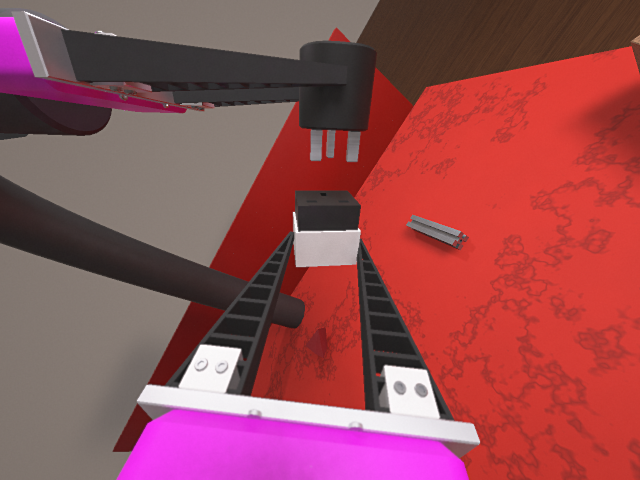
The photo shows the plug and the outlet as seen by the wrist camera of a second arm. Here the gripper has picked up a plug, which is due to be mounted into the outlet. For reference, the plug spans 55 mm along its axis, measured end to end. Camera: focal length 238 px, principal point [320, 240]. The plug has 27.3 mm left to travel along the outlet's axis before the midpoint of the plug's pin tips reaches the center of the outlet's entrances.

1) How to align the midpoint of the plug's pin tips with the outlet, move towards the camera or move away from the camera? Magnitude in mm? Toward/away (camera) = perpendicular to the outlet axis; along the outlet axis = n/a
Can't tell exactly from this view: probably between 4.0 mm away and 15.0 mm away. I'd look again from closer, or from another side.
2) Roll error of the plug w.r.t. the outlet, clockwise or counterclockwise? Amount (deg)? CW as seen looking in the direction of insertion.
2° clockwise
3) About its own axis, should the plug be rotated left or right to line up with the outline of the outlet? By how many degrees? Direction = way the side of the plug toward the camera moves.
2° right
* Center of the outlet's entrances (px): [325, 197]
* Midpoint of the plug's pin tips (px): [331, 158]
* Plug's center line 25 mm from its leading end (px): [334, 114]
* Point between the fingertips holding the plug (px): [346, 85]
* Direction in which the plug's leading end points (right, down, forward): [-0.04, 0.89, 0.45]
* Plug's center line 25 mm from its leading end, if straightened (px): [334, 114]
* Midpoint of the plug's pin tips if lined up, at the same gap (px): [327, 157]
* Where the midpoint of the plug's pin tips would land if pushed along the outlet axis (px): [328, 200]
